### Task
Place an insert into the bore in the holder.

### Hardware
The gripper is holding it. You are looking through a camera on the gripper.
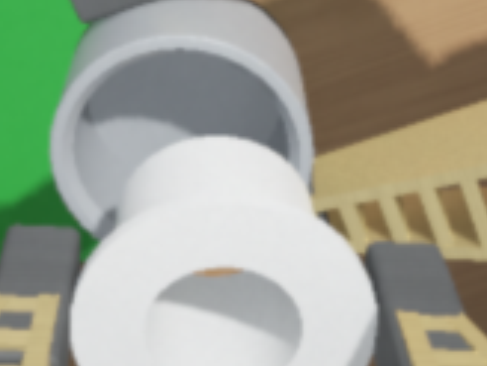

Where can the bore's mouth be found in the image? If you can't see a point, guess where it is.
(180, 157)

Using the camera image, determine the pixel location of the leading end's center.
(214, 220)

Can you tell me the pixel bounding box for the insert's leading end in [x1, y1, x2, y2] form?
[117, 137, 311, 298]

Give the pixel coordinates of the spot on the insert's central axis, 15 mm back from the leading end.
(219, 289)

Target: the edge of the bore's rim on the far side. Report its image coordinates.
(177, 250)

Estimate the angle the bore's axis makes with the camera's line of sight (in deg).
30°

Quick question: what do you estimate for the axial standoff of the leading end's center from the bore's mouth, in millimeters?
11.5 mm

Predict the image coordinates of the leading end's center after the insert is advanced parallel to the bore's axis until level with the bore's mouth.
(214, 179)

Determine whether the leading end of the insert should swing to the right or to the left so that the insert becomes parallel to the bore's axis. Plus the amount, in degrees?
right, 3°

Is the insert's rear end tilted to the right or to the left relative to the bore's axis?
right

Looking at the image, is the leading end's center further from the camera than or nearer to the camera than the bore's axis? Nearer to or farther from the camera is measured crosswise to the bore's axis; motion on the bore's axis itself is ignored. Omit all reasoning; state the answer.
further

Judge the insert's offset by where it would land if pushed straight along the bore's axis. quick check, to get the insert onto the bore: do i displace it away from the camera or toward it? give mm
toward the camera, 3.6 mm

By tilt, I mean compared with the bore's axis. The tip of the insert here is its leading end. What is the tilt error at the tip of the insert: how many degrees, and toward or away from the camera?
3° toward the camera

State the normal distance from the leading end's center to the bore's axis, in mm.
6.5 mm
